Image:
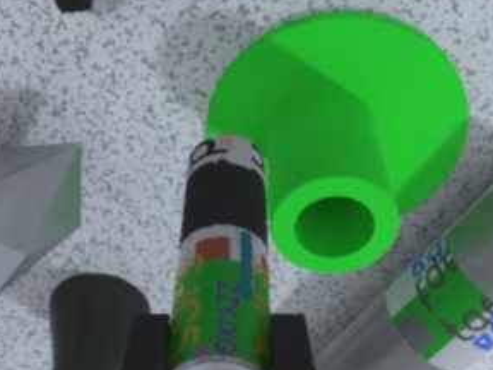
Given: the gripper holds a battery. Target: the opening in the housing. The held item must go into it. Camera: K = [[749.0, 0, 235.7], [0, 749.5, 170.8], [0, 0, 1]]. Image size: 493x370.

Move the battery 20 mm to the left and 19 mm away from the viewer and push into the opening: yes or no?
No. That move goes the wrong way. Shift the battery 20 mm to the right and 19 mm away from the viewer. Then guide it straight in.
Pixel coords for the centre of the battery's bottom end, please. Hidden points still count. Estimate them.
[226, 165]
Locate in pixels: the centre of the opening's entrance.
[334, 227]
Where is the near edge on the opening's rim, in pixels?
[334, 196]
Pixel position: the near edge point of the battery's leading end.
[223, 133]
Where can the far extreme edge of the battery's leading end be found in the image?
[230, 195]
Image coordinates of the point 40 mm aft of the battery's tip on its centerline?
[220, 334]
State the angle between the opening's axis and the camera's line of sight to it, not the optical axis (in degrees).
41°
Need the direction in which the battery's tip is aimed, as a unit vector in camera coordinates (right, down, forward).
[0.01, -0.61, 0.80]
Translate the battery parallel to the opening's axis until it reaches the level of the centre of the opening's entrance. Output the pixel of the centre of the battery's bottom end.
[227, 156]
